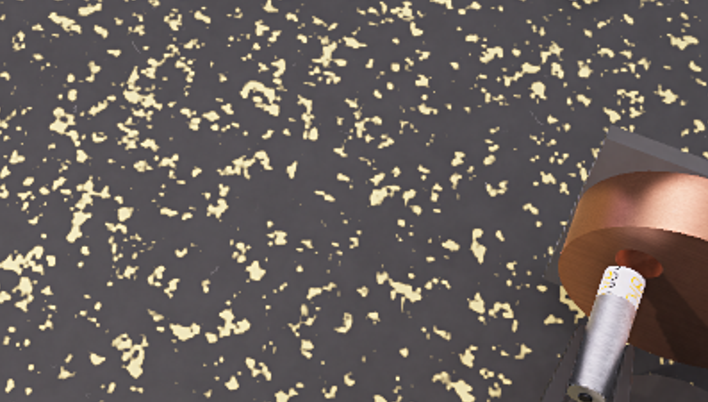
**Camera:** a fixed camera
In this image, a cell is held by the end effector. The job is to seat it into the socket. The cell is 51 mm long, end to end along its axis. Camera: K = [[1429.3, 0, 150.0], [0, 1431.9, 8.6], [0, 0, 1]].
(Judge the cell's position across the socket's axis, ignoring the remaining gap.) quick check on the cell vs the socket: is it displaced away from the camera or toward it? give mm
toward the camera, 2.1 mm
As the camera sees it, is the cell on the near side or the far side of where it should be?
the near side
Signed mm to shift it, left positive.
-3.0 mm
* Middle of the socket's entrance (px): [638, 263]
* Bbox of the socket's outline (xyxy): [615, 249, 662, 277]
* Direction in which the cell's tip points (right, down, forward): [0.45, -0.71, 0.54]
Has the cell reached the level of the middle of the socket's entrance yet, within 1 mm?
No
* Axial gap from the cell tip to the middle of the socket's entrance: 8.5 mm
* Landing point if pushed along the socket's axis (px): [631, 258]
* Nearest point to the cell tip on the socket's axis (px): [632, 282]
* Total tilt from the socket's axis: 1 degree
